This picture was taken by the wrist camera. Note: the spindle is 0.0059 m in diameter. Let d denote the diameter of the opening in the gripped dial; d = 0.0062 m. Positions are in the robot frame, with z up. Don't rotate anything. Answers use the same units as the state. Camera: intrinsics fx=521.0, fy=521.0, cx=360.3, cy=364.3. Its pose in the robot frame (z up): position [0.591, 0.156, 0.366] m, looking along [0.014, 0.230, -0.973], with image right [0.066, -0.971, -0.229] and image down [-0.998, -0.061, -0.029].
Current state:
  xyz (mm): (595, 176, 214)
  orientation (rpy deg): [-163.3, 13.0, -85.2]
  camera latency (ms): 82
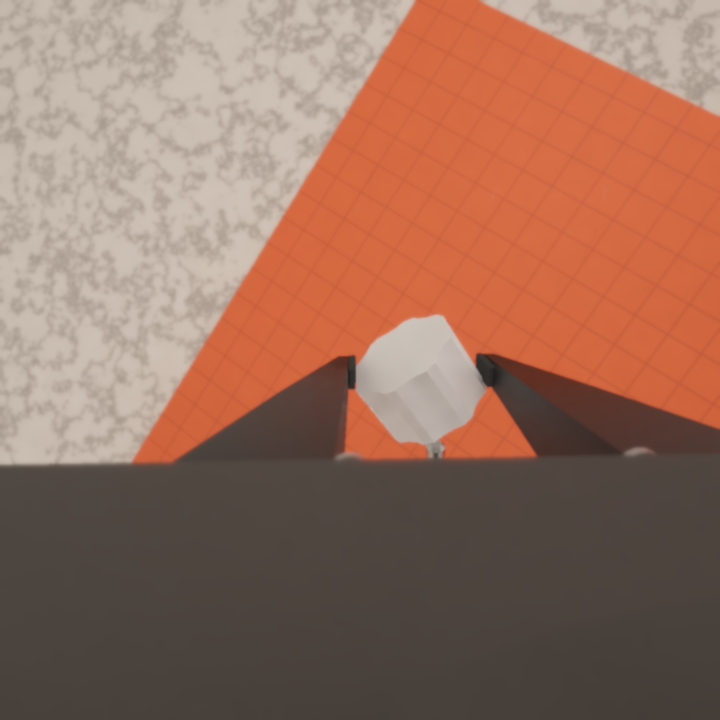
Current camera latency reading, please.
82 ms
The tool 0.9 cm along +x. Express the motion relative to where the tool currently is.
(9, 0, 0)
